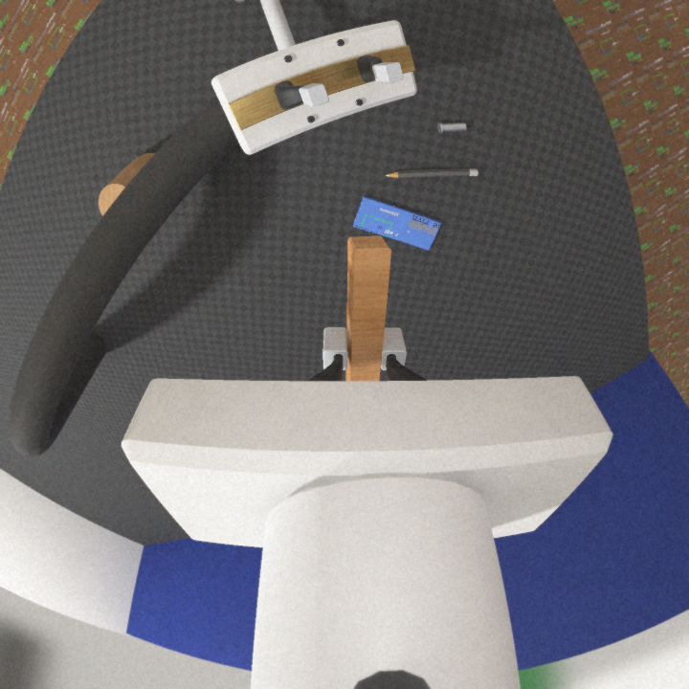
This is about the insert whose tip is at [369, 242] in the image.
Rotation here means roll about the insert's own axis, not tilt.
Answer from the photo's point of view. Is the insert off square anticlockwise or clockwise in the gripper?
Anticlockwise

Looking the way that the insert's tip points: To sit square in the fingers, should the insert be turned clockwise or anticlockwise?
Anticlockwise

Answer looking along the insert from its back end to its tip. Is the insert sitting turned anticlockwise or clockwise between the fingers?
Clockwise

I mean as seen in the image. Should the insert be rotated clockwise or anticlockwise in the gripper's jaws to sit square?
Clockwise
